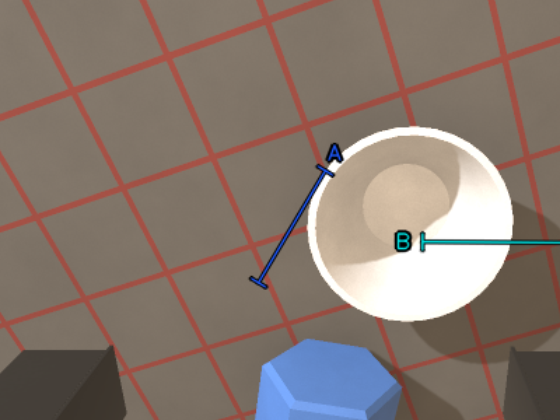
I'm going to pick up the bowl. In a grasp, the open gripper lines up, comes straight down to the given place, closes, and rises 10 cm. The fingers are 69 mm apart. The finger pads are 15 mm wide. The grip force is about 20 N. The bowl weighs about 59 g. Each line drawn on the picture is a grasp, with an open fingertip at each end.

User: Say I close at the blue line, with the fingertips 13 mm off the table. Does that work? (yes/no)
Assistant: no
